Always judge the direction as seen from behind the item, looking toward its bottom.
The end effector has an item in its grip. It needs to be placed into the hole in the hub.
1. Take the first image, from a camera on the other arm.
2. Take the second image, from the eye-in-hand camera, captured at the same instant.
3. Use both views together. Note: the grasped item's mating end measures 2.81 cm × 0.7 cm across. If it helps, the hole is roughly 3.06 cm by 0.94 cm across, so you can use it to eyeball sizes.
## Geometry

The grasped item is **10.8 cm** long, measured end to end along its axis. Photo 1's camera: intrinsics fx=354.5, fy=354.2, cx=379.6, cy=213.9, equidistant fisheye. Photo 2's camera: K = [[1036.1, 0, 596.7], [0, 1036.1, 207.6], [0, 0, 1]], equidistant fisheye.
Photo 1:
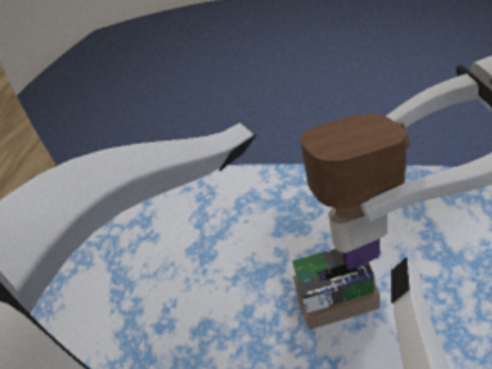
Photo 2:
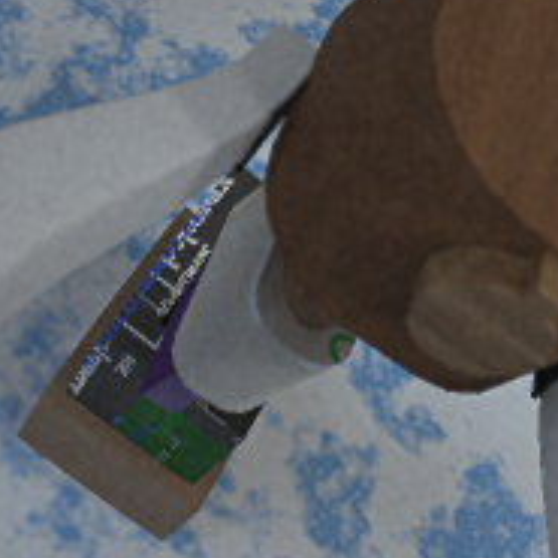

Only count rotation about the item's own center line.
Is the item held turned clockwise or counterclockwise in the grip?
counterclockwise
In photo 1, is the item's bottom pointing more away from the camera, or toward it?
away
